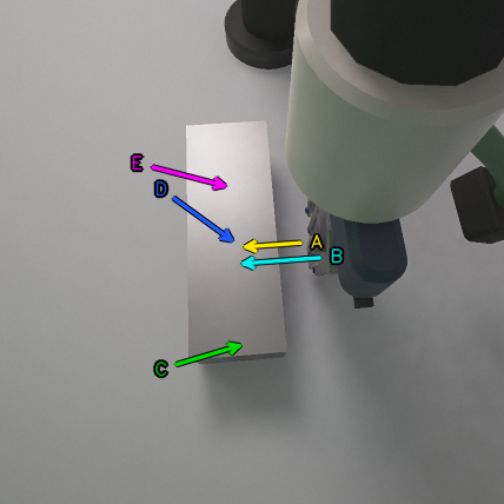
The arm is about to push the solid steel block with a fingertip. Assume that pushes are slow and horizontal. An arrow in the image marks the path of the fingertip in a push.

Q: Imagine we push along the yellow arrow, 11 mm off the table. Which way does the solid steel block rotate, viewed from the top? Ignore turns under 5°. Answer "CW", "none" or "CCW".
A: none
